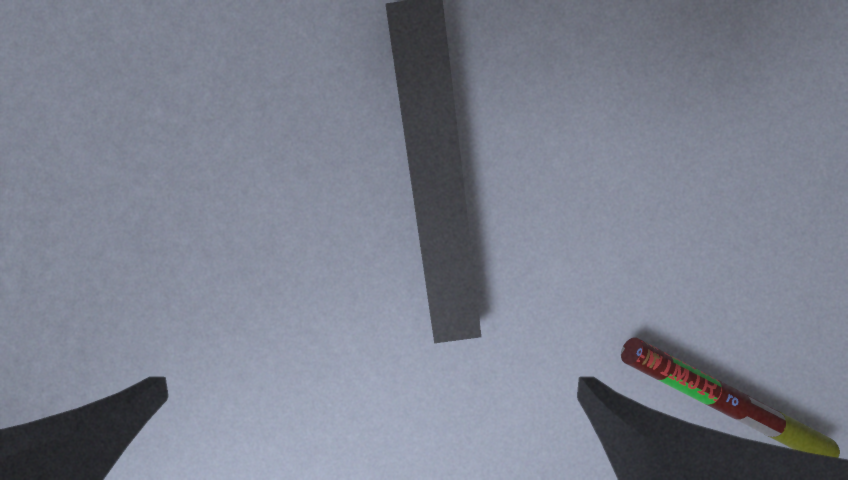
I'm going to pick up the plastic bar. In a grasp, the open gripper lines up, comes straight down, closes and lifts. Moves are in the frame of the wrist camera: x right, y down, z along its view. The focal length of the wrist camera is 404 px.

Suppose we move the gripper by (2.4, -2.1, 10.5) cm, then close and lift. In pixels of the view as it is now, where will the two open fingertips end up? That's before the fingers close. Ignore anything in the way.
(352, 264) and (544, 265)

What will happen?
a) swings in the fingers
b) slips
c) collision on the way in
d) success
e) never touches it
e

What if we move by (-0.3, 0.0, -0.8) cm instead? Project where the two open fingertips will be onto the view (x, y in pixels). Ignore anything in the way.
(128, 400) and (575, 399)

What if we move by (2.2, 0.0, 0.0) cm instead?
(264, 386) and (673, 386)
